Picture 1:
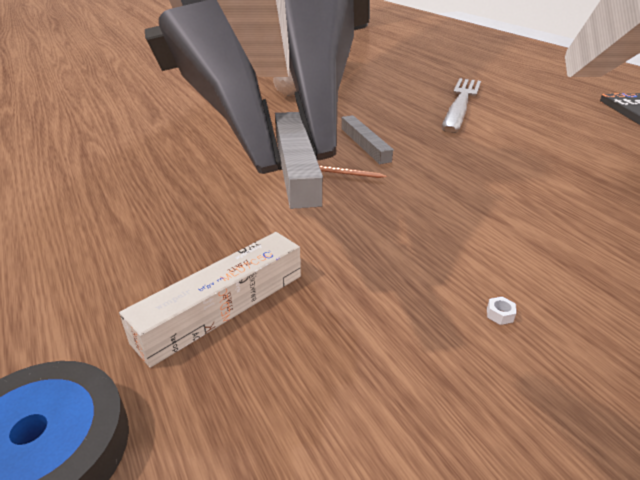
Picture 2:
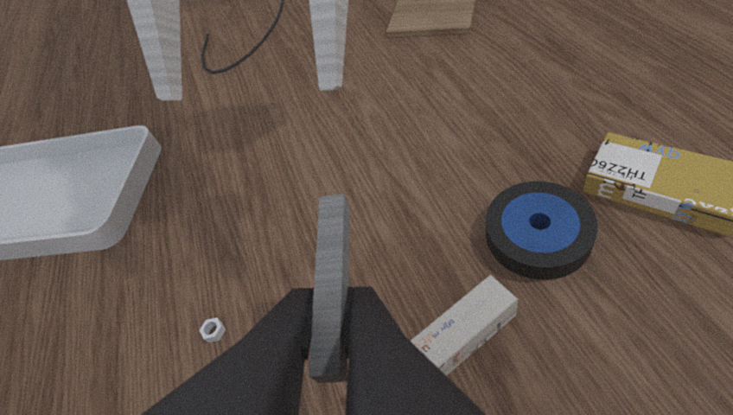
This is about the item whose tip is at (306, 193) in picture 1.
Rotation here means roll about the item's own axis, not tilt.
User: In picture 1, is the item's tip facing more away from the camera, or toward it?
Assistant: toward
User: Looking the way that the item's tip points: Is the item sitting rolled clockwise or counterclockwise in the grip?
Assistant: counterclockwise
